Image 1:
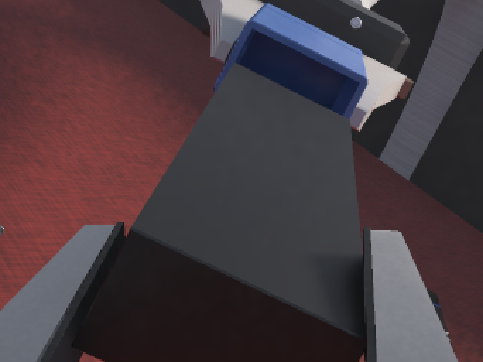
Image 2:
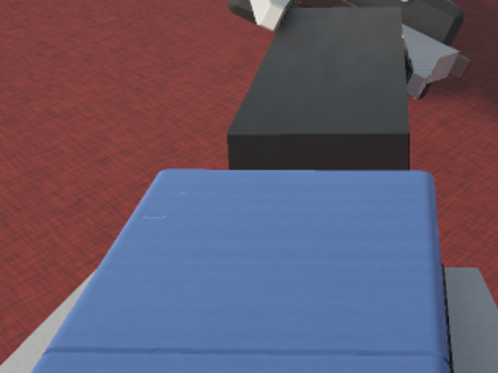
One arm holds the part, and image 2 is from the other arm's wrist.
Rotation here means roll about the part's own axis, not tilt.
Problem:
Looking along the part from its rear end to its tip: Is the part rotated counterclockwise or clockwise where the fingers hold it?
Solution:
Clockwise
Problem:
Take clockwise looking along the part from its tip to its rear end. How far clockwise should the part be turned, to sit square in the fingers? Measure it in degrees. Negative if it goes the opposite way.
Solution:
26
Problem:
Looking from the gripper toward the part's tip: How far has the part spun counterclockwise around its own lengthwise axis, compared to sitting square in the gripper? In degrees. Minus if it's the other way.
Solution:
-26
